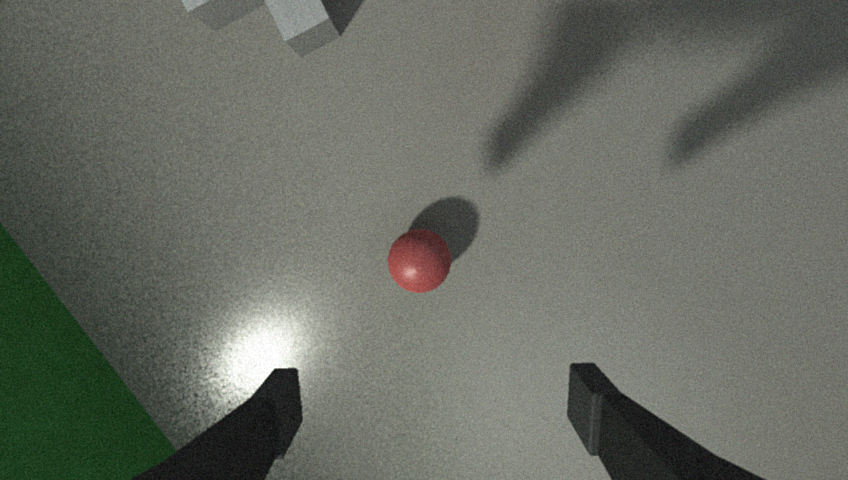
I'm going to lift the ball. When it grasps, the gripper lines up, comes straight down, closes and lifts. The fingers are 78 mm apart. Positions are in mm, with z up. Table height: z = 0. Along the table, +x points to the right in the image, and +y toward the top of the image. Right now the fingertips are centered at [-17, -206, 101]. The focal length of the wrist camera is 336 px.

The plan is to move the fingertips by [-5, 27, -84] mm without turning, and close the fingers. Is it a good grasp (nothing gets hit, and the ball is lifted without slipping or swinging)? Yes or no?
Yes

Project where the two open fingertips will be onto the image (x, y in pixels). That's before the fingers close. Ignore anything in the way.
[348, 247] and [496, 244]
